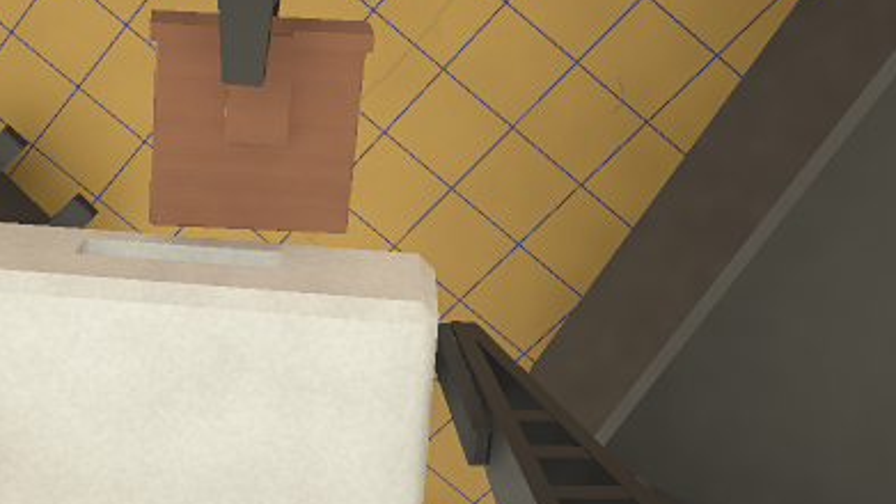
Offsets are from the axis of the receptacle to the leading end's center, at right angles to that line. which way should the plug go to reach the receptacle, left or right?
left
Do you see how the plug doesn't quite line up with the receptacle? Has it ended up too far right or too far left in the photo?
It's ended up too far right.
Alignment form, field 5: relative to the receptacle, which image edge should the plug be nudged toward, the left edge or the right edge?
Left edge
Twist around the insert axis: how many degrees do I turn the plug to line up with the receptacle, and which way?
8°, clockwise
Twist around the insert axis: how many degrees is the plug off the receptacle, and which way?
8°, counterclockwise
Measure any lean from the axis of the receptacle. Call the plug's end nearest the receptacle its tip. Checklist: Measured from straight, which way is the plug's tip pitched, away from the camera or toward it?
The tip is pitched 6° away from the camera.
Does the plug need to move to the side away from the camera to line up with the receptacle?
No
